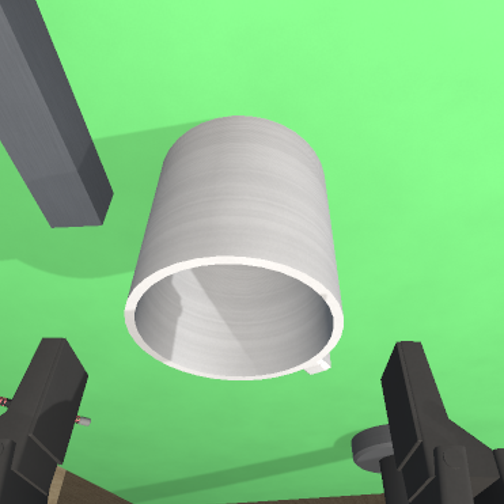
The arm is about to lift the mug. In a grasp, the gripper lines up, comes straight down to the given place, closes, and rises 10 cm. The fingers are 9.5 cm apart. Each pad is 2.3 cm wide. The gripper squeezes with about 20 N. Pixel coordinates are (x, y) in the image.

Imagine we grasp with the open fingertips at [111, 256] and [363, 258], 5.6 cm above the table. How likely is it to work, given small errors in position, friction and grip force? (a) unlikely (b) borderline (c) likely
c
